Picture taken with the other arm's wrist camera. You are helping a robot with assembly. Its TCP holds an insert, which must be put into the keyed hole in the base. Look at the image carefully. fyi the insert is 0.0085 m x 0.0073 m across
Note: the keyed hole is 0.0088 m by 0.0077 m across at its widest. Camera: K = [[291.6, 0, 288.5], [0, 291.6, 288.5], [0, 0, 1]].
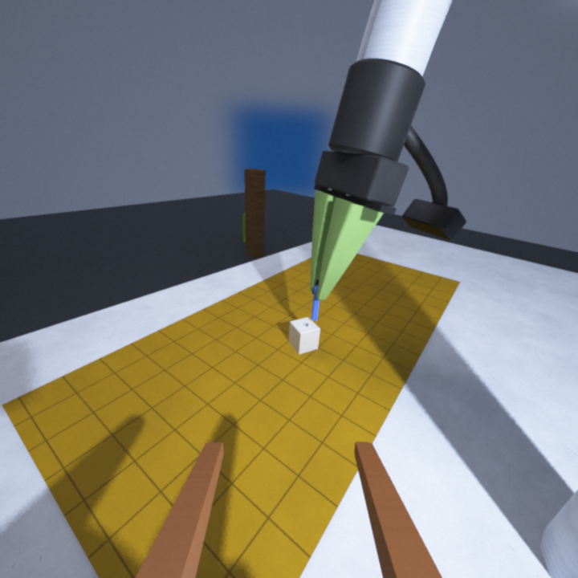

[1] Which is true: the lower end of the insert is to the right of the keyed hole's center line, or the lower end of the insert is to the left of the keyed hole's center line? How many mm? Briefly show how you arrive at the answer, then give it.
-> Tip at [314, 318], keyed hole at [305, 324]
Gap along the axis ≈ 4.1 mm
Pushed straight in, it lands at [314, 321]
Its miss has a component of 8.5 px to the right
Scale that way ≈ 0.84 px/mm
Offset = 8.5 / 0.84 = 10.1 mm
Final answer: Right, 10.1 mm
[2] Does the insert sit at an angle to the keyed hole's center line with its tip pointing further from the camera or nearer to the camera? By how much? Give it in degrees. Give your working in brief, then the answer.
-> If it were straight, the insert would be seen about 57° from end-on
It's seen about 52° from end-on
Its back end leans 57 - 52 = 5° nearer to the camera, so its tip points further from the camera
Final answer: Further, 5°
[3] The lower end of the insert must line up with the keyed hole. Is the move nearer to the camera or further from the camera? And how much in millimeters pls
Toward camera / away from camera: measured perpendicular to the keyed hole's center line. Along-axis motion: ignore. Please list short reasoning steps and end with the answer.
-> Tip at [314, 318], keyed hole at [305, 324]
Gap along the axis ≈ 4.1 mm
Pushed straight in, it lands at [314, 321]
Its miss has a component of 3.5 px further from the camera
Scale that way ≈ 0.47 px/mm
Offset = 3.5 / 0.47 = 7.4 mm
Final answer: Nearer, 7.4 mm
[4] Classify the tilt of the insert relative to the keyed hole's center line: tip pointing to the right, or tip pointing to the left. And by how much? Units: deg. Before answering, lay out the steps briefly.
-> Tip at [314, 318]
30 mm back along its center line: [316, 298]
If it were straight, that would be at [316, 296]
The difference has a component of 0.3 px to the left
At about 0.88 px/mm, that's 0.3 / 0.88 = 0.3 mm
Its back end leans asin(0.3 / 30) = 1° that way, so its tip points to the right
Final answer: Right, 1°
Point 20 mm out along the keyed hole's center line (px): [306, 309]
